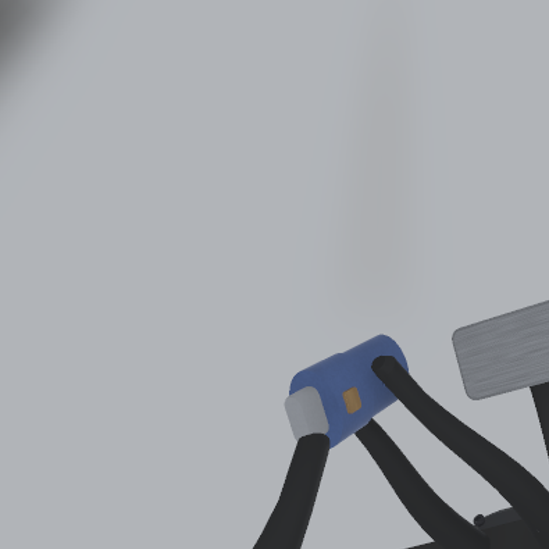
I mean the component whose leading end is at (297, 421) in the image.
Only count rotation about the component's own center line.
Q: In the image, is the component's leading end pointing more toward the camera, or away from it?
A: Toward
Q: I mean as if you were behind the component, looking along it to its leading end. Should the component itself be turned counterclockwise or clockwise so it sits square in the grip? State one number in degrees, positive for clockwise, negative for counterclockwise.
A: 10
